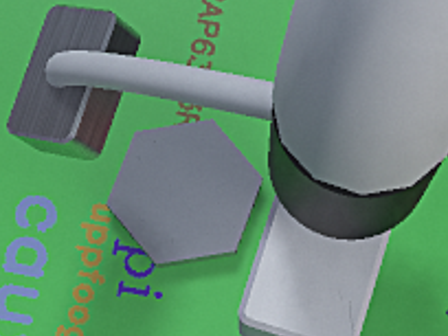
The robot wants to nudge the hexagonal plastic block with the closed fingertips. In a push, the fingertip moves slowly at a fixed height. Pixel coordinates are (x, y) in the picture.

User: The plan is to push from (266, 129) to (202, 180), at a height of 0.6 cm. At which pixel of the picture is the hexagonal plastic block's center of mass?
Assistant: (185, 193)

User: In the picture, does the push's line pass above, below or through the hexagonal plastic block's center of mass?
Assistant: Through it

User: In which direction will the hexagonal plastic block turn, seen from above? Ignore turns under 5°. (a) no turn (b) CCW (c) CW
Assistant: a
